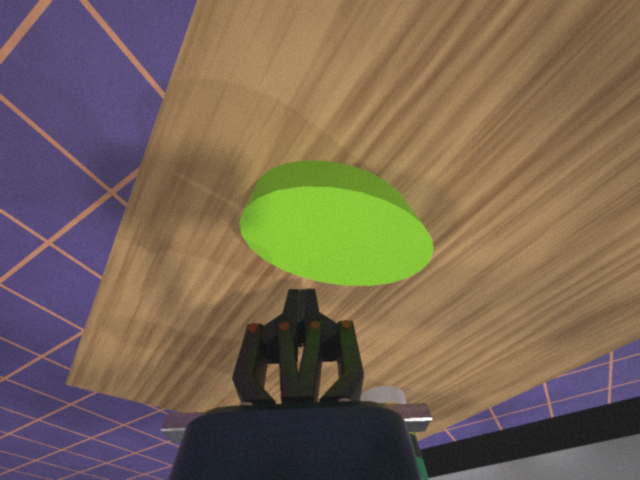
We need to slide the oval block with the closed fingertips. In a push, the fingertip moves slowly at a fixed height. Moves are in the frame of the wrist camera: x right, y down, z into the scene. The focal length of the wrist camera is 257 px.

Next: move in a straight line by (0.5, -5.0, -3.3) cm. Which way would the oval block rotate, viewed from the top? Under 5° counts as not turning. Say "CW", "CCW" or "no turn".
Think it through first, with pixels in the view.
The push goes from (302, 302) to (309, 214).
In the view, it goes mostly up.
The center of mass is at (337, 223).
The push's line passes left of the center of mass.
Pushing up, left of the center of mass, turns it clockwise.
Answer: CW
